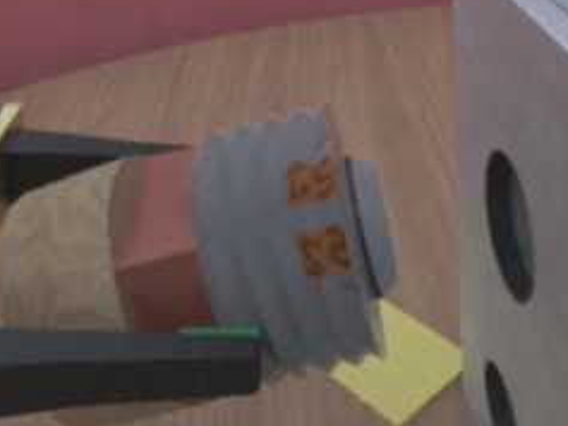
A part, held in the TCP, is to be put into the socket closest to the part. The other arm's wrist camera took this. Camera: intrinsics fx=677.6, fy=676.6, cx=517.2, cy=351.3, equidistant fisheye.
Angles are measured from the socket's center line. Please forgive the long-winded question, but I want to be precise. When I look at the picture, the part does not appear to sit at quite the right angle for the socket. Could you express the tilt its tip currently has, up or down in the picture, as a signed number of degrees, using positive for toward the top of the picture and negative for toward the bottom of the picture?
+2°
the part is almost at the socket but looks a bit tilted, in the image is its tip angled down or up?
its tip is angled up.
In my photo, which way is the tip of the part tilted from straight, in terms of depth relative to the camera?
Toward the camera
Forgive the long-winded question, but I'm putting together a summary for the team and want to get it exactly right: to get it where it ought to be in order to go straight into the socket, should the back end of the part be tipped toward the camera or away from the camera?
Toward
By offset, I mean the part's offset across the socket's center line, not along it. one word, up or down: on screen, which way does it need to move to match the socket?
down
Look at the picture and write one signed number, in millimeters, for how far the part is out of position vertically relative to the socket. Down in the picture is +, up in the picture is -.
-6 mm
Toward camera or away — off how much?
3 mm away from the camera.
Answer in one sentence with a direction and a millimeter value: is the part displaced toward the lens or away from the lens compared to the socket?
It is displaced 3 mm away from the lens.
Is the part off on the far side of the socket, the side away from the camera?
Yes
